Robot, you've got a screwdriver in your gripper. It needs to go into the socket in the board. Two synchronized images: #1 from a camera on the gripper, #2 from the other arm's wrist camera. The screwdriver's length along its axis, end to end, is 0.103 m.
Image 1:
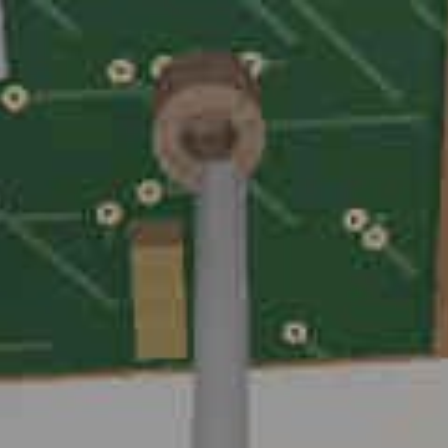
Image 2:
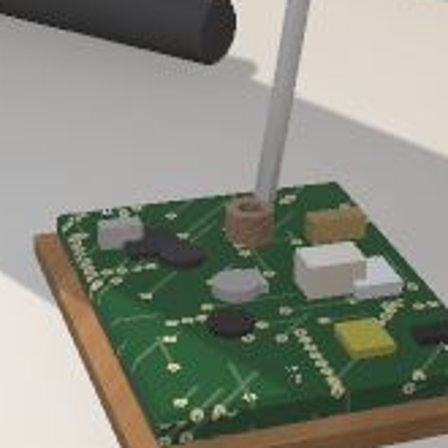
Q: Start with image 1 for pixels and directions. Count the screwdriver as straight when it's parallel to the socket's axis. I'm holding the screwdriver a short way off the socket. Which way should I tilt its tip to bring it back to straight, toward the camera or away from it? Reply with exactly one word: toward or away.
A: away
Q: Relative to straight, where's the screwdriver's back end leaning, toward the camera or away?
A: It's leaning away from the camera.
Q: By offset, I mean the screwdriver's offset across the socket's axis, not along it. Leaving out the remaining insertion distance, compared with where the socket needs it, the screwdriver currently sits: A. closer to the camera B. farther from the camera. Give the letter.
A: B
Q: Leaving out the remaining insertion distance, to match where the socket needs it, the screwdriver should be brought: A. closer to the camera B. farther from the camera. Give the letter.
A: A
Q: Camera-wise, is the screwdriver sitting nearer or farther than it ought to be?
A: farther
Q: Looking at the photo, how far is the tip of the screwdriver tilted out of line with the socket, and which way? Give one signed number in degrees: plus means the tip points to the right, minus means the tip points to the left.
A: 4.0°
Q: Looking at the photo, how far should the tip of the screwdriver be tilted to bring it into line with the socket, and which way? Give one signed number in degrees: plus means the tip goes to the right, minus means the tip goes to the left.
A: -4.0°
